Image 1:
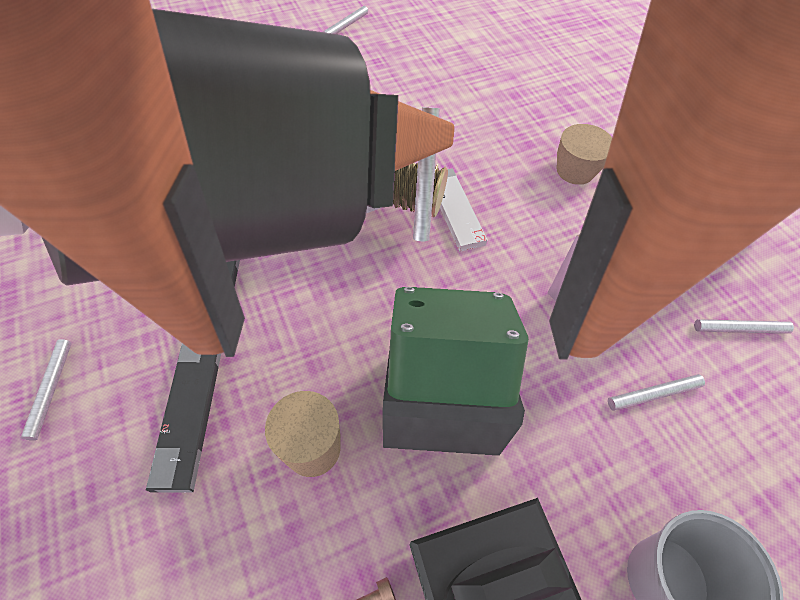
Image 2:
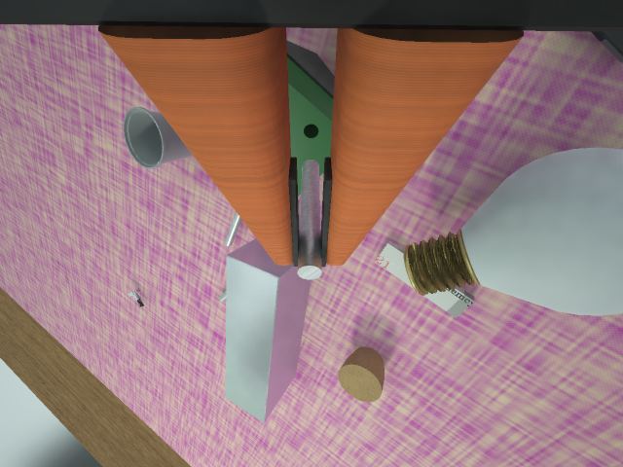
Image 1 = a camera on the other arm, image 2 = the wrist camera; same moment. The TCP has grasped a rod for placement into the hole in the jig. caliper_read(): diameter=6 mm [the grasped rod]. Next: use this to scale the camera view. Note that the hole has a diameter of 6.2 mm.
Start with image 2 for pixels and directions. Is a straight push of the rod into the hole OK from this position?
Yes. It's lined up and straight, so guide it straight in.
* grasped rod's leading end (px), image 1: [421, 239]
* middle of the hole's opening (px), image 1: [416, 303]
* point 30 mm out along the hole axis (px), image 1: [422, 227]
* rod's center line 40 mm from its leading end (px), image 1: [429, 122]
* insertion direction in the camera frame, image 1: [-0.05, 0.92, 0.38]
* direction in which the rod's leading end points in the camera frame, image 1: [-0.06, 0.92, 0.38]
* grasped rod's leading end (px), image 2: [310, 166]
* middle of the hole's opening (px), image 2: [311, 131]
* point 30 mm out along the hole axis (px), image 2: [310, 174]
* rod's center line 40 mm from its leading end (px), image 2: [309, 257]
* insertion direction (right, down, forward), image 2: [0.01, -0.73, 0.68]
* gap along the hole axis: 25.6 mm
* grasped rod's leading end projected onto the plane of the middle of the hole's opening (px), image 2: [311, 131]
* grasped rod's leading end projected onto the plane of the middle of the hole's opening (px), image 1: [416, 303]
